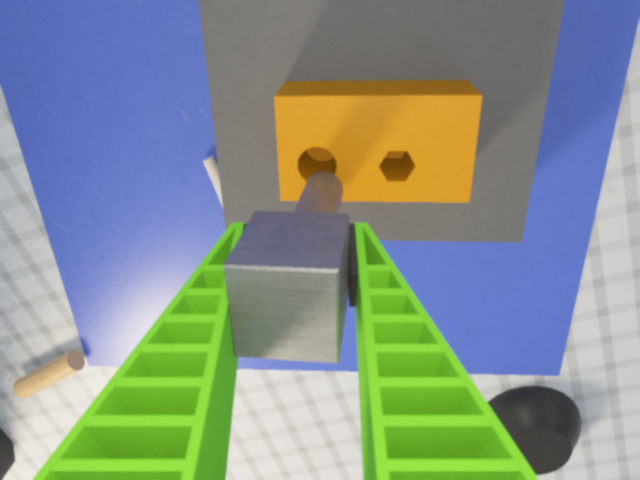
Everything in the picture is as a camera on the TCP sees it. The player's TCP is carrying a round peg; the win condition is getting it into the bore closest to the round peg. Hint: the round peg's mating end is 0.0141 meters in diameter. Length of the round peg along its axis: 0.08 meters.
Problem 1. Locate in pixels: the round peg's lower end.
[324, 190]
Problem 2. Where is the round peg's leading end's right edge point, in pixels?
[342, 194]
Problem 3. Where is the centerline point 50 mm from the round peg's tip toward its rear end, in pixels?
[303, 254]
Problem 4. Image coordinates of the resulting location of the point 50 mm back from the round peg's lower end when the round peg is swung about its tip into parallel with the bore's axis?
[311, 256]
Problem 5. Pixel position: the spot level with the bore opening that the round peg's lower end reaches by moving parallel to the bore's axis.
[324, 185]
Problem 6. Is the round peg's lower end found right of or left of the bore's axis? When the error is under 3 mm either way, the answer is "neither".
right
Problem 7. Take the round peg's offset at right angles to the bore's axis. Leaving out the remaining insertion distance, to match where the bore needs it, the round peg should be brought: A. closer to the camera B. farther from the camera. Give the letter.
A
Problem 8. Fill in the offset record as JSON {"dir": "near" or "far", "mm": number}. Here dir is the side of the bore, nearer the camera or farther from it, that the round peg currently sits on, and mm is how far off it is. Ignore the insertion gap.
{"dir": "far", "mm": 6.7}
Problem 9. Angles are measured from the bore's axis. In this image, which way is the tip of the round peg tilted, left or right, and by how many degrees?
Right, 3 degrees
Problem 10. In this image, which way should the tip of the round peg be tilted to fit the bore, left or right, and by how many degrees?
Left, 3 degrees
